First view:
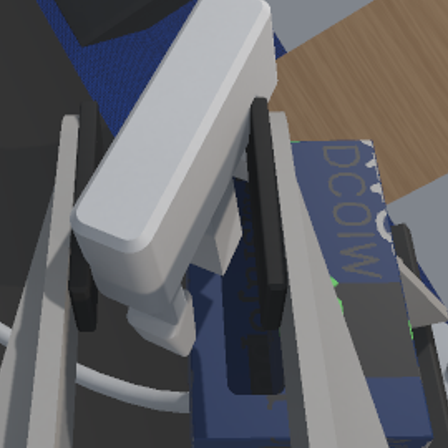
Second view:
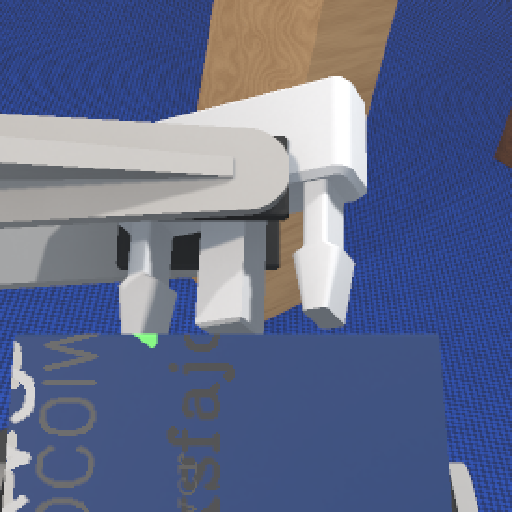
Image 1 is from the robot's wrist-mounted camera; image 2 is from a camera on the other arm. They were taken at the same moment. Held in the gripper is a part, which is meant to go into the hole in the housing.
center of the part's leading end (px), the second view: [229, 332]
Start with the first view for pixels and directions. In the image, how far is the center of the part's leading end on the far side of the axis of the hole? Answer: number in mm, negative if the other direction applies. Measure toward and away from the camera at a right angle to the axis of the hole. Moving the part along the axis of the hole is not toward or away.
-1
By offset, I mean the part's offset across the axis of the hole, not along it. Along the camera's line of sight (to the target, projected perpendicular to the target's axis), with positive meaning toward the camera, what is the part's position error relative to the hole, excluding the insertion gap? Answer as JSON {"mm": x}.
{"mm": 1}
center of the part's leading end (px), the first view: [210, 247]
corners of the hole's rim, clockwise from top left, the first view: [214, 166], [263, 165], [286, 394], [227, 395]
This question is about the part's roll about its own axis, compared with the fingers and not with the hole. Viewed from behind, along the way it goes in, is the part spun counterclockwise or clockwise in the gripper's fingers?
clockwise
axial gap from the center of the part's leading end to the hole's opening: 8 mm
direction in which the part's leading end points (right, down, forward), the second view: [-0.04, 0.90, -0.44]
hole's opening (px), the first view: [247, 269]
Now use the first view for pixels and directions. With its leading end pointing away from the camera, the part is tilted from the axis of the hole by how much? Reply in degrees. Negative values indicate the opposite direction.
-1
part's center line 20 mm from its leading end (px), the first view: [194, 176]
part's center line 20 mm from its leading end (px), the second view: [235, 211]
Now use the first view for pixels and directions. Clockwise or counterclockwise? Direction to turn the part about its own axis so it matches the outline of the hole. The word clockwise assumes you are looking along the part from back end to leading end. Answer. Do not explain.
counterclockwise
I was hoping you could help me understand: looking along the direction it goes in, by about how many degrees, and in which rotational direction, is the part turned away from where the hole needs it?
27° clockwise
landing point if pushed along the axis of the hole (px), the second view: [229, 385]
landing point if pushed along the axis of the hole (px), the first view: [210, 270]
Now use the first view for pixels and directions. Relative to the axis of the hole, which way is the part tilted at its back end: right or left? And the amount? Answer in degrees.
8 degrees left
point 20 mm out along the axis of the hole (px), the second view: [230, 240]
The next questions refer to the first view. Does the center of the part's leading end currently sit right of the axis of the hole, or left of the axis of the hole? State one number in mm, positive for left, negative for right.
6
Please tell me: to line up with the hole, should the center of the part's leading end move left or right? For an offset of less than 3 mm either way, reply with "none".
right
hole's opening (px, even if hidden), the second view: [230, 377]
